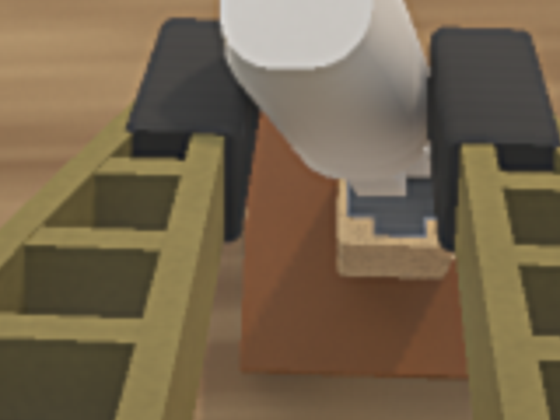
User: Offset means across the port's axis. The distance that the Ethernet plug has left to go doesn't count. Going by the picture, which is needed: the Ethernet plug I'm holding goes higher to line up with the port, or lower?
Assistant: higher

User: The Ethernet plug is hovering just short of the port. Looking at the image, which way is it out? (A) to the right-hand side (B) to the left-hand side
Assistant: B

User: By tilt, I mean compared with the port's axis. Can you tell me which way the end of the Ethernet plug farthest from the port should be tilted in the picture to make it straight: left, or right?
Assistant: Right
